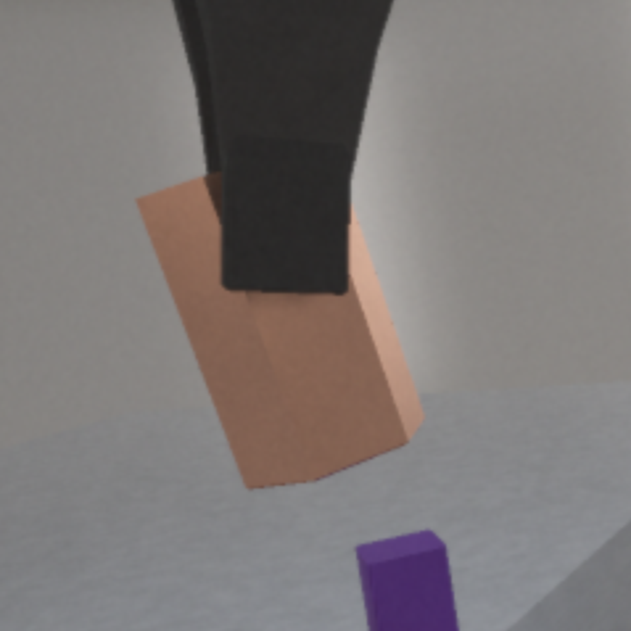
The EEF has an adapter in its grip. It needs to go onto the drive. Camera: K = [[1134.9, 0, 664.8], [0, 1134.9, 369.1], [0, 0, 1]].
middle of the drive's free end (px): (400, 546)
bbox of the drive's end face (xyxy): [354, 528, 447, 564]
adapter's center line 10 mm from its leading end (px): (310, 374)
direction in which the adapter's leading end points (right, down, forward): [0.27, 0.94, 0.21]

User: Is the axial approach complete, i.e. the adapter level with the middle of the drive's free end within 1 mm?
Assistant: no
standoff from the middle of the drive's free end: 12.5 mm
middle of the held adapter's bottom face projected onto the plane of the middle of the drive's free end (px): (356, 555)
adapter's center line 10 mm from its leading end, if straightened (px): (326, 370)

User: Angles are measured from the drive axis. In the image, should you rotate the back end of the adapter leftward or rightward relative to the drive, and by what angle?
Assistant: Rightward, 10°

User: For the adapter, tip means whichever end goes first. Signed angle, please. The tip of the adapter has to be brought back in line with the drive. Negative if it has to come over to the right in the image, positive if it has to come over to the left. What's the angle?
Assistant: 10°

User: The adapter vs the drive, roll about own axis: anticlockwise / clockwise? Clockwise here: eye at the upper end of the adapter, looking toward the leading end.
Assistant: clockwise
